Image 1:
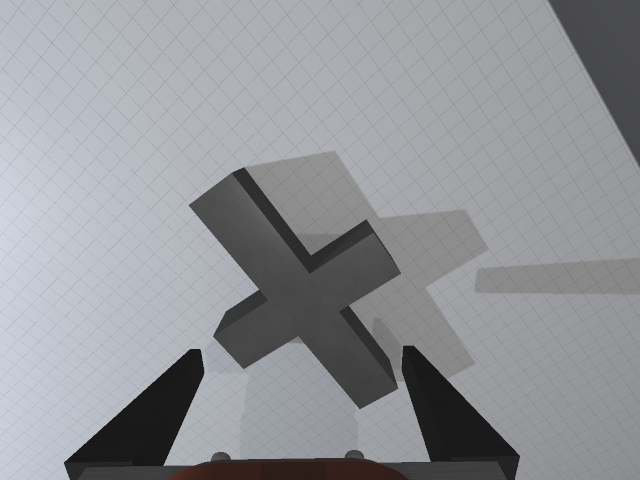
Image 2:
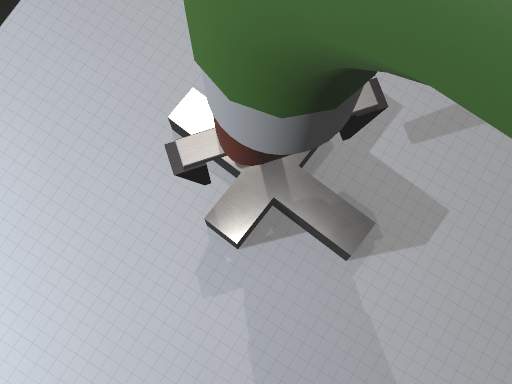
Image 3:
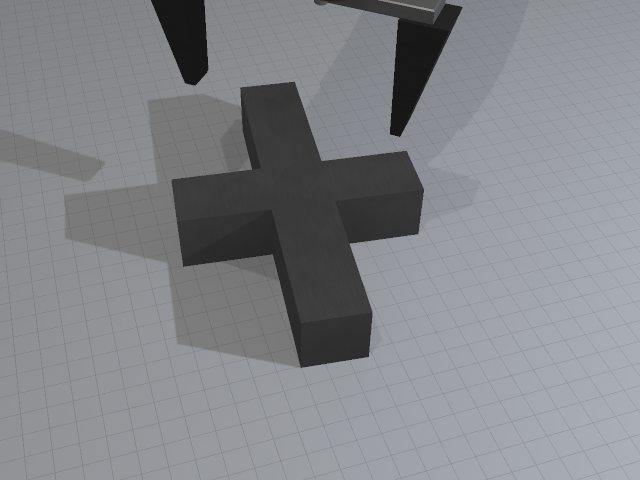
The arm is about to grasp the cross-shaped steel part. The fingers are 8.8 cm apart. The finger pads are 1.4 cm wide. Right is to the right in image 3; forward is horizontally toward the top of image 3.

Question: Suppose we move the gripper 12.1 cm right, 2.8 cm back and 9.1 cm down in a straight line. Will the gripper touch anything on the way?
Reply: Yes
